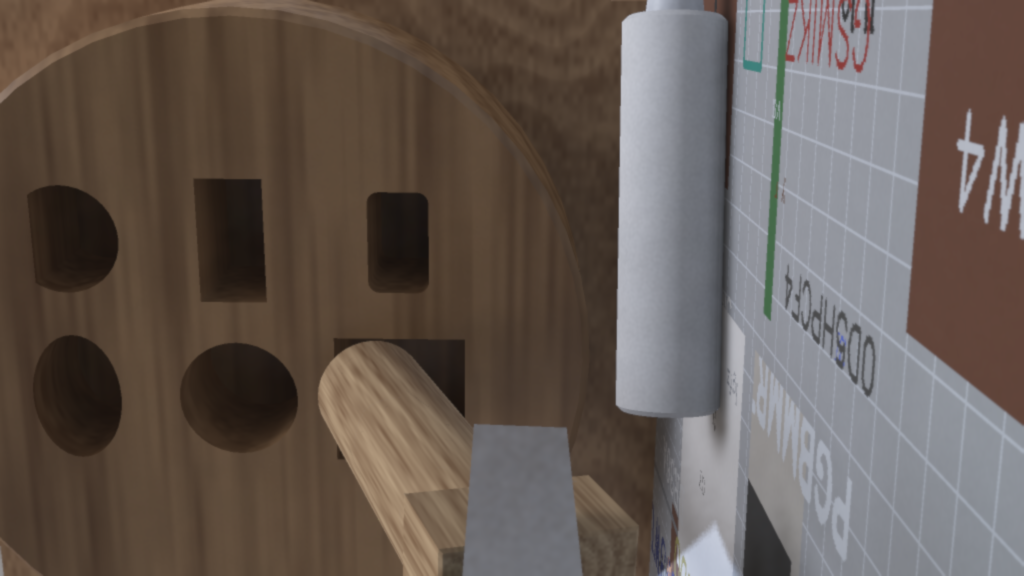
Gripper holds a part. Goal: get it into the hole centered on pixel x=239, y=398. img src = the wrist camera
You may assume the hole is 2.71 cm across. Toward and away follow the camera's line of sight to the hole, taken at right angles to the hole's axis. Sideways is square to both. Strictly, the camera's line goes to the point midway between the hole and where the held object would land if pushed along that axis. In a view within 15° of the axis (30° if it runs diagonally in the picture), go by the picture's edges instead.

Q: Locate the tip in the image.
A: (371, 392)
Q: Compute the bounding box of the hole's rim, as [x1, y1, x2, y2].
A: [180, 343, 297, 452]
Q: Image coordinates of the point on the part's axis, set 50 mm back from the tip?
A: (429, 477)
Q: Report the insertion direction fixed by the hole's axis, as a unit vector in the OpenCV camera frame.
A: [0.00, -0.28, 0.96]
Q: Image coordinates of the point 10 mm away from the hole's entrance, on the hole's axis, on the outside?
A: (229, 415)
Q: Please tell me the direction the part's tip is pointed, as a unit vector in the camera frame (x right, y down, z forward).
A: [-0.32, -0.24, 0.92]
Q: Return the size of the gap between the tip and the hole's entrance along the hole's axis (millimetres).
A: 6 mm
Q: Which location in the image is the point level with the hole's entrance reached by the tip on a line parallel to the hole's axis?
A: (374, 382)
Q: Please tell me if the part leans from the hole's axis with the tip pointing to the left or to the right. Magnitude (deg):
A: Left, 16 deg
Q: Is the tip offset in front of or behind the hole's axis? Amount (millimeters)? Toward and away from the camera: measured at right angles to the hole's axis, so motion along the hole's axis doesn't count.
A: In front, 16 mm
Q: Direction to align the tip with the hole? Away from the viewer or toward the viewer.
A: Away
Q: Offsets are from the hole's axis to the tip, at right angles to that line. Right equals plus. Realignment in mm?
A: -27 mm
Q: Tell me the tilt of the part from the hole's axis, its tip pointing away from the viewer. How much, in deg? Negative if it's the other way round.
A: +10
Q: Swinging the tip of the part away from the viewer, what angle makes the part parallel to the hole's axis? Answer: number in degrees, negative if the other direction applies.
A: -10
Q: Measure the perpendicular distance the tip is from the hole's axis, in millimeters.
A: 31 mm
